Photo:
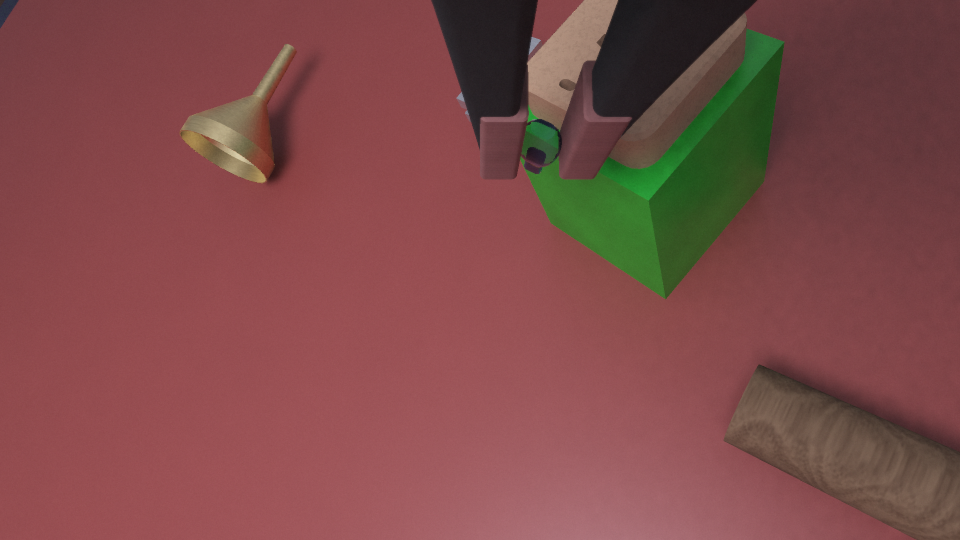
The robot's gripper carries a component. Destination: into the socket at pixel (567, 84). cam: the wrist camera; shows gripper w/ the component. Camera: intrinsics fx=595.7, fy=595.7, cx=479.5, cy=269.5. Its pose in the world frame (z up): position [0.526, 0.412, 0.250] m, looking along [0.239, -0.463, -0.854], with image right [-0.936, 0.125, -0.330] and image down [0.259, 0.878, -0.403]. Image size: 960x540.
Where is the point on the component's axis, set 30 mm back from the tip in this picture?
(543, 129)

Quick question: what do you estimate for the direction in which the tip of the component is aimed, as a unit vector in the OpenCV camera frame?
[0.00, 0.15, 0.99]

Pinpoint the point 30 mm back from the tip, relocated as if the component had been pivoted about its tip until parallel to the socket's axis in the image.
(503, 104)

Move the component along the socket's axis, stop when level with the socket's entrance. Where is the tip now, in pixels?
(534, 171)

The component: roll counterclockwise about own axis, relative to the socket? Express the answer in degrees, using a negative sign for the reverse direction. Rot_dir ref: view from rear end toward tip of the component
15.7

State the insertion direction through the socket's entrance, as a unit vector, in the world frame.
[0.00, 0.00, -1.00]

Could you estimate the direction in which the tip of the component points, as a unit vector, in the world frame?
[0.28, -0.32, -0.90]

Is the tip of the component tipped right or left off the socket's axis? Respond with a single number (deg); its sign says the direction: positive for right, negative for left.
-14.0

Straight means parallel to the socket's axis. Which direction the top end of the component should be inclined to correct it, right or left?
It should be inclined to the left.

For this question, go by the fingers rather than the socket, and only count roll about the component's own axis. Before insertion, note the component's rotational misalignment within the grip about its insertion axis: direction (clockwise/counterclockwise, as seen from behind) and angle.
Clockwise, 25.7°

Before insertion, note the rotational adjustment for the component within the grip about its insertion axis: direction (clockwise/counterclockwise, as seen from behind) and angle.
Counterclockwise, 25.7°

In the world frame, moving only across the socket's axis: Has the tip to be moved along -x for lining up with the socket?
yes

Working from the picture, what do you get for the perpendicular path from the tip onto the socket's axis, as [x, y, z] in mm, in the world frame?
[-16.2, -29.0, 0.0]

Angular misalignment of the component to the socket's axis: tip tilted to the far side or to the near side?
far side

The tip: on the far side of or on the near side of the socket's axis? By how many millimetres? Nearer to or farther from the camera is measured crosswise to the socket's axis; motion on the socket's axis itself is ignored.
near side, 27.3 mm

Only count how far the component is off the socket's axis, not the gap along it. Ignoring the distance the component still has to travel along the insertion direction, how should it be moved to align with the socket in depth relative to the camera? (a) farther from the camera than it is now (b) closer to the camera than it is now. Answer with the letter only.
a

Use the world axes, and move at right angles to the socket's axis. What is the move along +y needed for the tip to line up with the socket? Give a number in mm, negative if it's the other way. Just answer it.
-29.0
